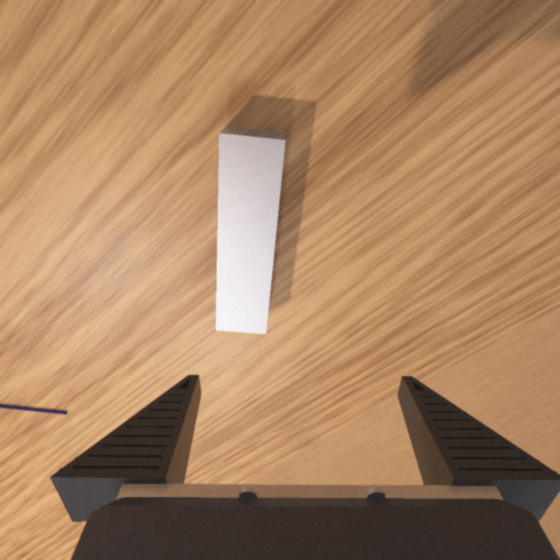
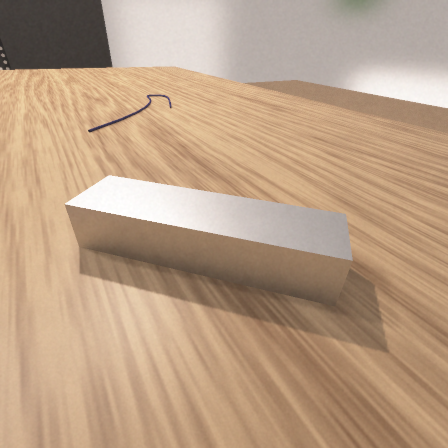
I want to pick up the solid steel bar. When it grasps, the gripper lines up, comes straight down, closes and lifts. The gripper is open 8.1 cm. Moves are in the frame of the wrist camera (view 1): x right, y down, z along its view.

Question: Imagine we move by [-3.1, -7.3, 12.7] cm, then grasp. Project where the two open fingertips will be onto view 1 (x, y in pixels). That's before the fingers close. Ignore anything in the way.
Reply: [196, 239] and [303, 240]

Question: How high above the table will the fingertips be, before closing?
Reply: 1.0 cm

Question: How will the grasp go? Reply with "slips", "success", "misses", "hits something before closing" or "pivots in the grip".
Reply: success

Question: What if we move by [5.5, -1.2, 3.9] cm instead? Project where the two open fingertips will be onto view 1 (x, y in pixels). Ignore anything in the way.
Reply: [324, 339] and [482, 340]

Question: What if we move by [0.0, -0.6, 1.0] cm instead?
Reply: [205, 362] and [391, 364]
